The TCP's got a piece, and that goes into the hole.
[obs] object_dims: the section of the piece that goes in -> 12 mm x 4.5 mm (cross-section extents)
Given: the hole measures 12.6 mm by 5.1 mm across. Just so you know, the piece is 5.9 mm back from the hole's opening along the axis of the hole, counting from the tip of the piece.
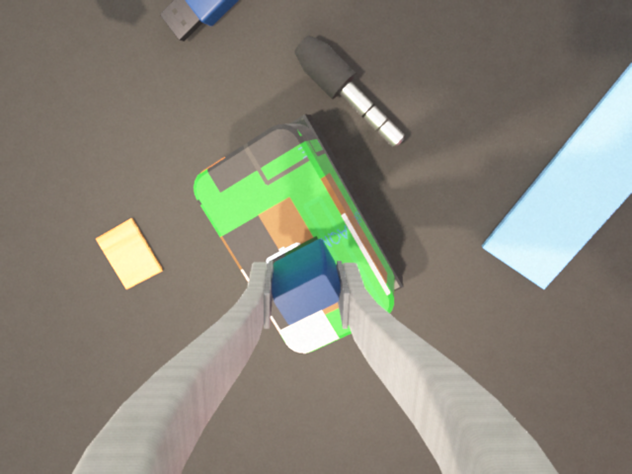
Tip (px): [303, 249]
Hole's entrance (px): [287, 259]
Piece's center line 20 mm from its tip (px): [305, 274]
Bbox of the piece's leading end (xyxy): [284, 235, 322, 263]
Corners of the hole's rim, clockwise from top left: [268, 260], [298, 244], [306, 257], [276, 273]
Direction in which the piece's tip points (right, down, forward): [-0.05, -0.33, 0.94]
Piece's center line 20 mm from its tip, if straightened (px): [289, 267]
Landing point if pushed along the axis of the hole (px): [307, 244]
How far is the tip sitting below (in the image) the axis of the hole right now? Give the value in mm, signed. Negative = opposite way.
-5
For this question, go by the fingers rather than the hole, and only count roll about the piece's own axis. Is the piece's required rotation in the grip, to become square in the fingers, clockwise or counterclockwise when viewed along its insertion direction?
Clockwise
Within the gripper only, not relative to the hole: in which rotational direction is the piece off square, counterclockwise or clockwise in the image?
Counterclockwise
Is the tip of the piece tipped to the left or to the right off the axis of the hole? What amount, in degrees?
12.6° left
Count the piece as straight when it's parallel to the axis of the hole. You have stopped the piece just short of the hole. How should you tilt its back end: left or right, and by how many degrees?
Left, 12.6°
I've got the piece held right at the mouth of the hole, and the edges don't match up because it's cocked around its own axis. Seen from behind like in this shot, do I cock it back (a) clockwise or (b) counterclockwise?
b
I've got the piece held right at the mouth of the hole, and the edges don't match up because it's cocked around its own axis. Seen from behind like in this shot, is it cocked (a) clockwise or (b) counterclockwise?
a
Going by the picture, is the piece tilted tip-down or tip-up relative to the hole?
tip-up
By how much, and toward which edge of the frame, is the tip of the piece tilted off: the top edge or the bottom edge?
5.2° toward the top edge
